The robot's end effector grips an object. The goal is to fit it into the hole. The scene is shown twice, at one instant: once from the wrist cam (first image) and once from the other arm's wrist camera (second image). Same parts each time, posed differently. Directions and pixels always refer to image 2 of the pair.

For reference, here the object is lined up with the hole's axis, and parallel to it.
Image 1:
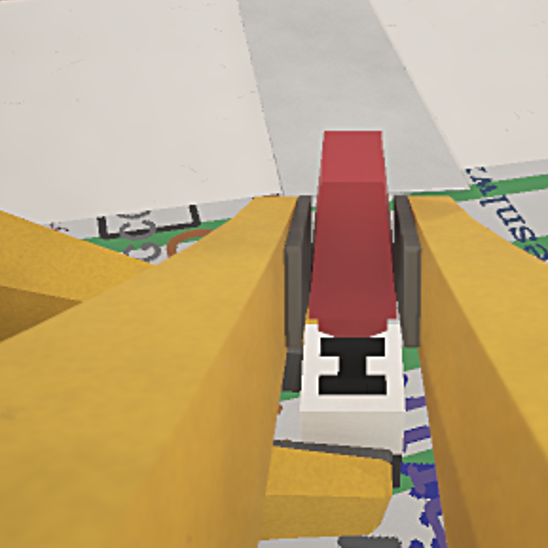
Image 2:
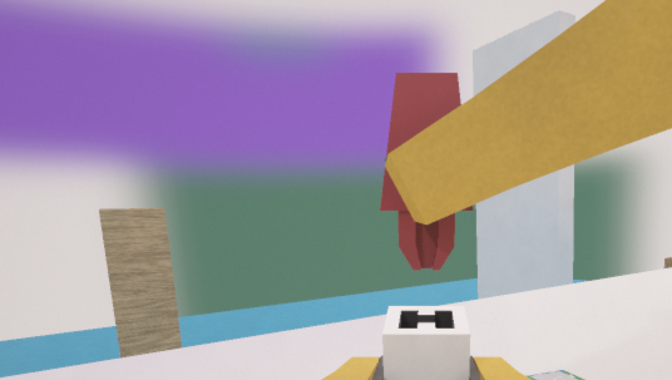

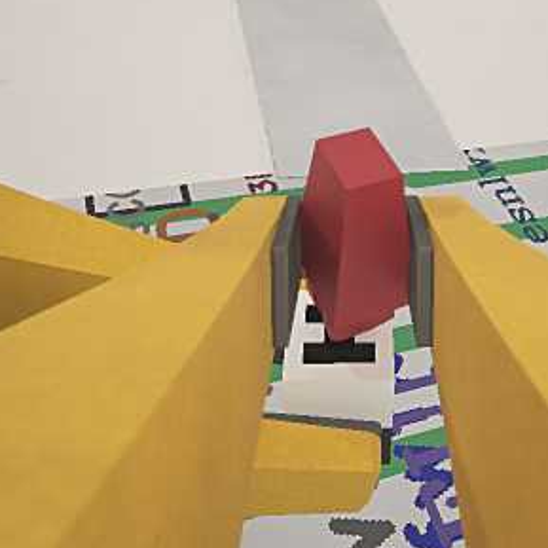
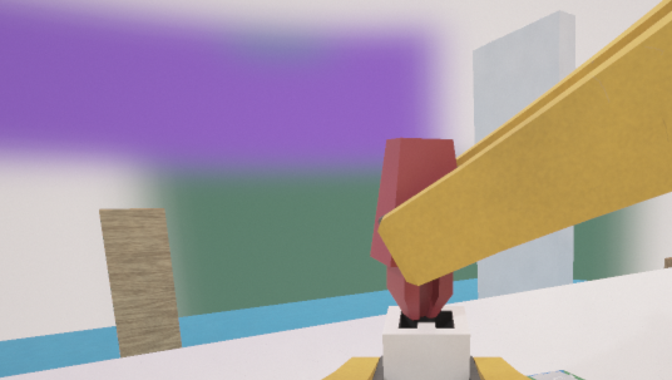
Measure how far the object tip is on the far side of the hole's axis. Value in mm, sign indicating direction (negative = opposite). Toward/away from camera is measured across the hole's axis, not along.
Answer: 1.3

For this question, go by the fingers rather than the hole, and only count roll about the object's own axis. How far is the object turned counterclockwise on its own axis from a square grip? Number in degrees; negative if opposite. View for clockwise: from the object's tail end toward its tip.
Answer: 24

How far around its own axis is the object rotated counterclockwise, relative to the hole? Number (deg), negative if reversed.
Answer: 24

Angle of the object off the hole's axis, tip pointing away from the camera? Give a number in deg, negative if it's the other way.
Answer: -2

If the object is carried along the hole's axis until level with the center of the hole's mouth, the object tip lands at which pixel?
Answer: (419, 316)

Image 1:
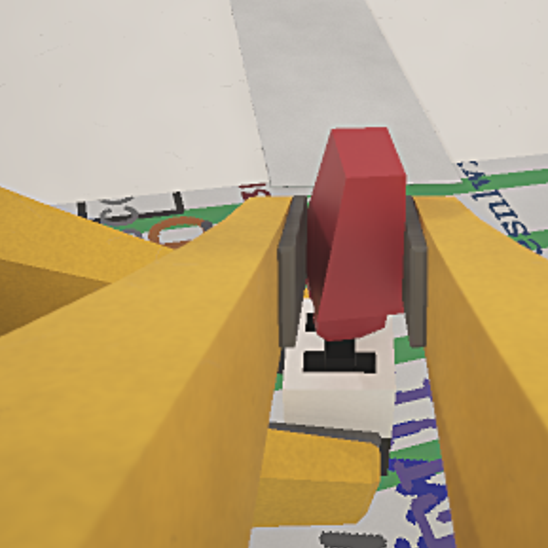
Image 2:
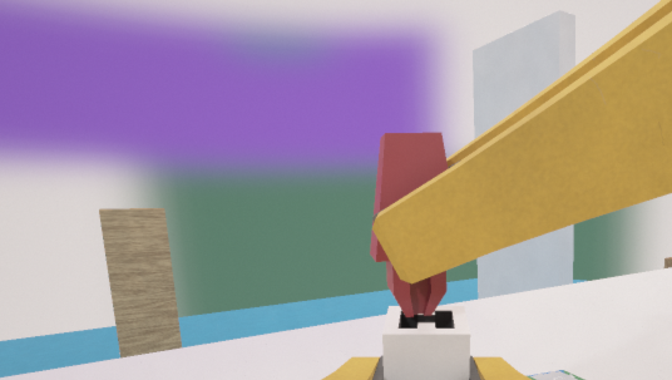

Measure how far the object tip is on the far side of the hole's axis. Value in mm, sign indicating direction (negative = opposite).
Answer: 0.1

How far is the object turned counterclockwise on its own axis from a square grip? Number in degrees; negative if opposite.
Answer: 12

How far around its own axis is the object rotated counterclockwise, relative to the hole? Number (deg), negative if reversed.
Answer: 12

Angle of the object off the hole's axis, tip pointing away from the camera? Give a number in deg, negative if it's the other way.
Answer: -5

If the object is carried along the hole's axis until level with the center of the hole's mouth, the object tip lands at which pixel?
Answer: (416, 318)

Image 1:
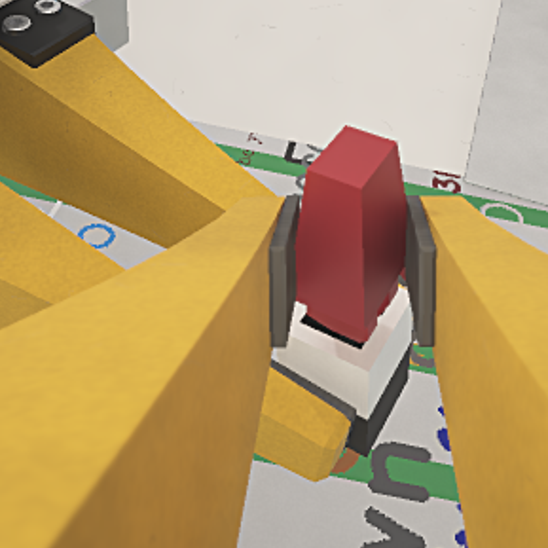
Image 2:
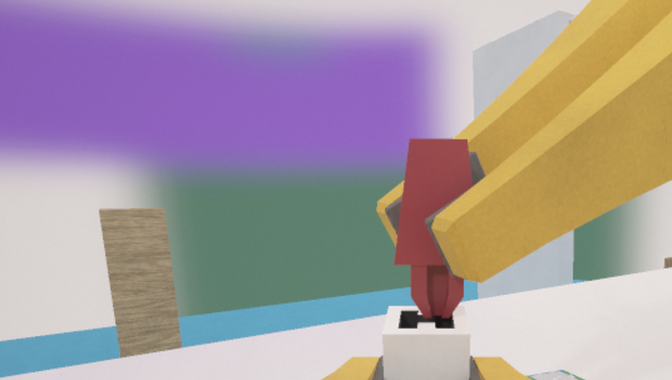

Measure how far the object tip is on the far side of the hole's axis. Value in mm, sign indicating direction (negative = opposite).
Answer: 2.3

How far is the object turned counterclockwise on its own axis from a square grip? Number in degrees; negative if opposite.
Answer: -28

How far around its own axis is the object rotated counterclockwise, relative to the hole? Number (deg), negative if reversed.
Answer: 0

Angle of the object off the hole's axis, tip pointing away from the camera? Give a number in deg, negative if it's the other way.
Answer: 0

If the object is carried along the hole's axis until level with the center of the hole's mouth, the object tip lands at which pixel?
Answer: (436, 315)

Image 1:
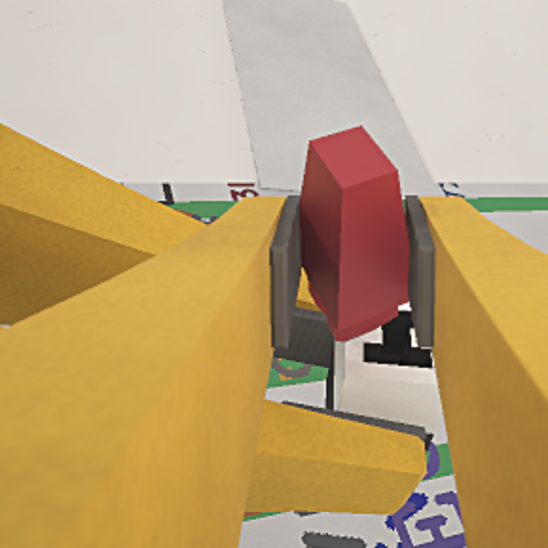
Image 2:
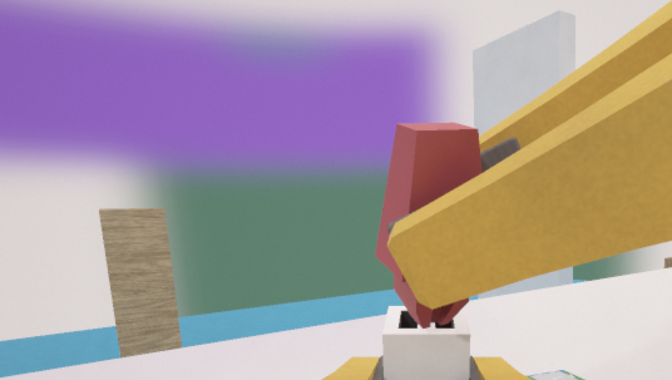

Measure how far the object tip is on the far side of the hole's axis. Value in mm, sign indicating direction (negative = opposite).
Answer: -7.4

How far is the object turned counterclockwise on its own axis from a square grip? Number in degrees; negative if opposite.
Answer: 26

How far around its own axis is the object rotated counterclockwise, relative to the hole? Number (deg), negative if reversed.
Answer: 26

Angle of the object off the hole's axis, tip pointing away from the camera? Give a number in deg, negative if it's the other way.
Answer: 9

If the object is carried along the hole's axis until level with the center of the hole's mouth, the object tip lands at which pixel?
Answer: (429, 332)

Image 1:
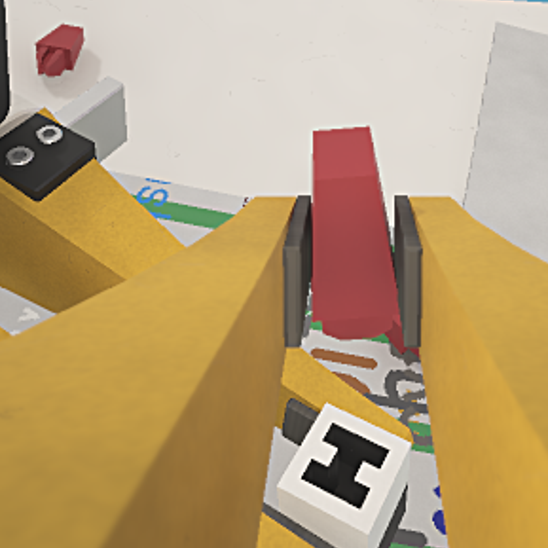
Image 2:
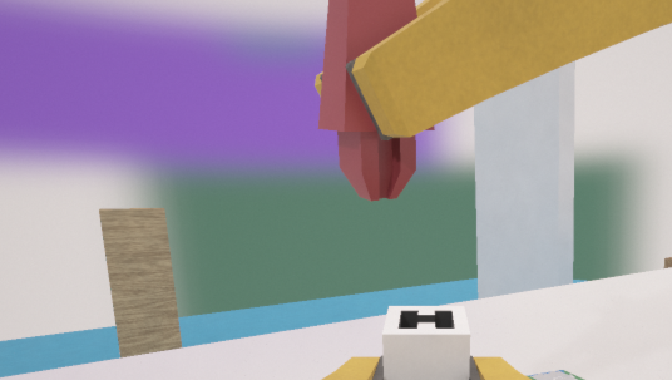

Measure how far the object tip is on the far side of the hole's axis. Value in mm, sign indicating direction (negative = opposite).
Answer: -1.9

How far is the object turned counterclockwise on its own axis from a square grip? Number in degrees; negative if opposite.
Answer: 3

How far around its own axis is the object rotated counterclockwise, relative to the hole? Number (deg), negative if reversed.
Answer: 30

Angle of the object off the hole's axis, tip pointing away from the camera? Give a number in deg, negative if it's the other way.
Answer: 4

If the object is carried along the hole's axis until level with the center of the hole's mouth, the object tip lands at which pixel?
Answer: (381, 322)
